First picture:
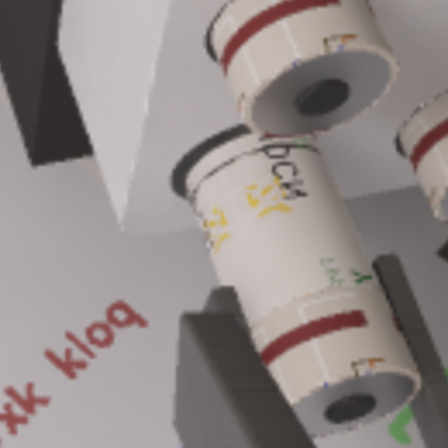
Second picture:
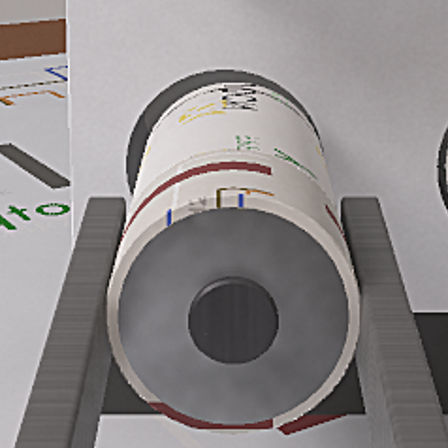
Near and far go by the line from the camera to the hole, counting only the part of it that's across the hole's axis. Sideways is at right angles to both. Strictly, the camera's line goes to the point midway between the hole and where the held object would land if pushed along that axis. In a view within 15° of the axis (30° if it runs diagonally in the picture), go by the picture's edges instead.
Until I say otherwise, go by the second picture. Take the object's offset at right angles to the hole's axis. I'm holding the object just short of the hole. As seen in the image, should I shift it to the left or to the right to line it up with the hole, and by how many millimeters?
To the left, 1.2 mm

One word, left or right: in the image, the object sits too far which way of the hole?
right
